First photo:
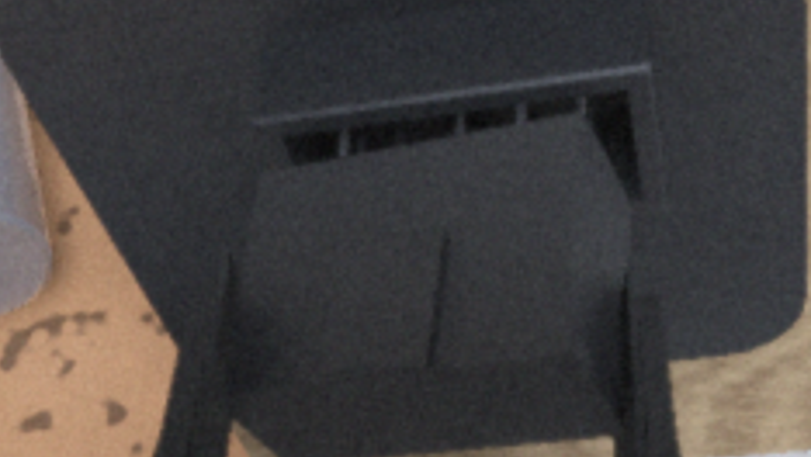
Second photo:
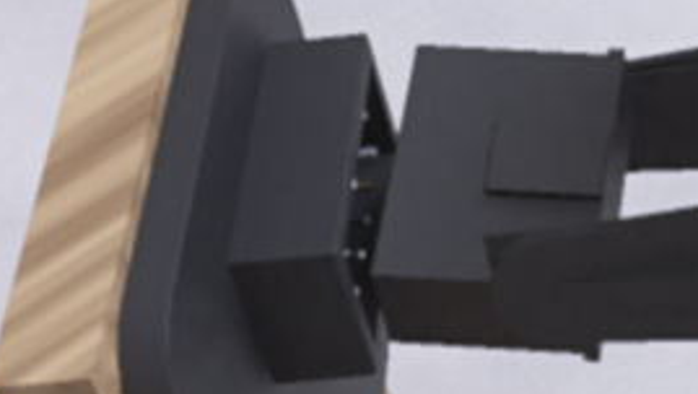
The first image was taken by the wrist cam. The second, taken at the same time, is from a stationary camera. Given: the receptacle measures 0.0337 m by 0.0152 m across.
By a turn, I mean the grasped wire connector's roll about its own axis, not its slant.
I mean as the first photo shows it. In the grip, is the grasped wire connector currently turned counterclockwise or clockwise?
Counterclockwise
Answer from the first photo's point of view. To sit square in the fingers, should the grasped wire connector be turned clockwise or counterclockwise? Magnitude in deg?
Clockwise, 24.8 deg
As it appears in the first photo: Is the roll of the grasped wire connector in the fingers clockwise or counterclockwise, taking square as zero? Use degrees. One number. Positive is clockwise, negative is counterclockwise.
-24.8
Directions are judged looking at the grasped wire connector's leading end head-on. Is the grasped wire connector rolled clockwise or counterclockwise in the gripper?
Clockwise
